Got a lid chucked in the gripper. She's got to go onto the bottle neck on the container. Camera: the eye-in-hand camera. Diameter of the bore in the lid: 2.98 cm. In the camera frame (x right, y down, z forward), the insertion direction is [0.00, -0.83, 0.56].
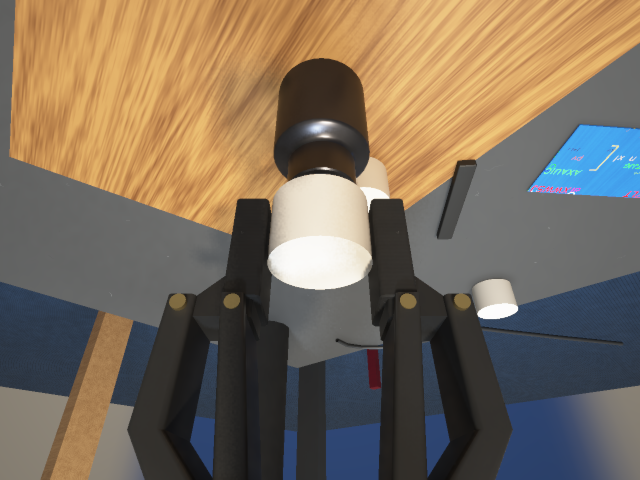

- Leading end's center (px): [319, 206]
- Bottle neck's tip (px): [321, 193]
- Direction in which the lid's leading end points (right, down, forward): [0.00, -0.83, 0.56]
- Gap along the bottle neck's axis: 16 mm
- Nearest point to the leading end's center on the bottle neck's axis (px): [321, 224]
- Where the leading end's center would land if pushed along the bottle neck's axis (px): [319, 174]
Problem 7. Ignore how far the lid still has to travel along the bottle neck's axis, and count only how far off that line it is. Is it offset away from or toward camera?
Toward
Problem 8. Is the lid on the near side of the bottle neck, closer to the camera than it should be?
Yes
